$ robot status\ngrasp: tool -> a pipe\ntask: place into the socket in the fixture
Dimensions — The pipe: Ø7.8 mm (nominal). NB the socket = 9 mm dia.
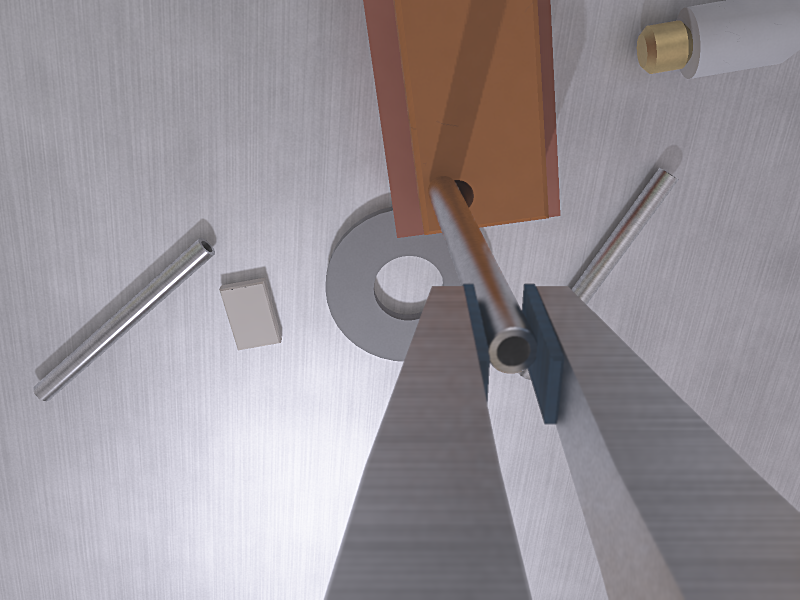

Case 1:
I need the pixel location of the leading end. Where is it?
[442, 190]
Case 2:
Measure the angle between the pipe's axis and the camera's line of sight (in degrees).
16.7°
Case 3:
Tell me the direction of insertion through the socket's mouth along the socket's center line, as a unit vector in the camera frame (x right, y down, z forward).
[-0.03, -0.41, 0.91]
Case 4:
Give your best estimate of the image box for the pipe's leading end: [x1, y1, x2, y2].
[427, 176, 457, 205]
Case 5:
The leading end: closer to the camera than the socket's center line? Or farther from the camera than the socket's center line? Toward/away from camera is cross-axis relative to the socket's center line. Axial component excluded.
closer
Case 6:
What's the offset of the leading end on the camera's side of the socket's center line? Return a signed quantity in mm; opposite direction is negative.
3.4
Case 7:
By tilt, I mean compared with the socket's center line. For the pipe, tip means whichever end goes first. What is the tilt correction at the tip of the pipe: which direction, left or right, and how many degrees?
Right, 2.1°
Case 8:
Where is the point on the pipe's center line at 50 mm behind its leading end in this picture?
[472, 257]
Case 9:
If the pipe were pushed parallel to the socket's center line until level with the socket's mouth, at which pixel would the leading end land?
[442, 188]
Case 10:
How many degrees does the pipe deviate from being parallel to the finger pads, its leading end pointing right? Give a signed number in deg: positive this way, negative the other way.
-3.7
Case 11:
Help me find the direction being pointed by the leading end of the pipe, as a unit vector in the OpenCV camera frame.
[-0.06, -0.40, 0.92]
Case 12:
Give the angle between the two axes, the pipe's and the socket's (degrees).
2.1°
